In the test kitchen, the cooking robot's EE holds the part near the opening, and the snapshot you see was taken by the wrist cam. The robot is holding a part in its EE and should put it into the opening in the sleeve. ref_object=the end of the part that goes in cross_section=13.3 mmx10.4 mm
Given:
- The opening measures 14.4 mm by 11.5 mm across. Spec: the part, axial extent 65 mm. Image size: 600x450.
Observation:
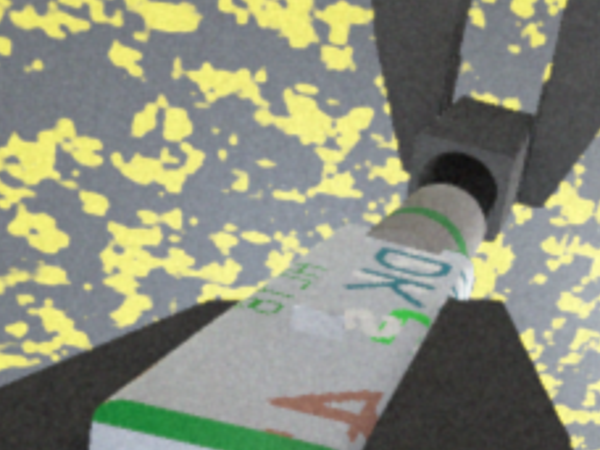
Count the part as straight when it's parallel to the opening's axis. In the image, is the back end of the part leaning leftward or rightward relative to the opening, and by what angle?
Rightward, 2.1°
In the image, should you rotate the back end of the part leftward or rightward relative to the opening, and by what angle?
Leftward, 2.1°
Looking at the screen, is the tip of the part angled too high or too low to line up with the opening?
Too low
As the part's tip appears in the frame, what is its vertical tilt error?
Tip tilted down
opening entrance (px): x=457, y=190
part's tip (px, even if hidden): x=443, y=224
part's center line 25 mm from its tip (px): x=395, y=279
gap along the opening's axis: 16 mm
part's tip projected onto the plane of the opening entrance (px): x=467, y=190
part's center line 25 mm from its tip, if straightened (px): x=390, y=300
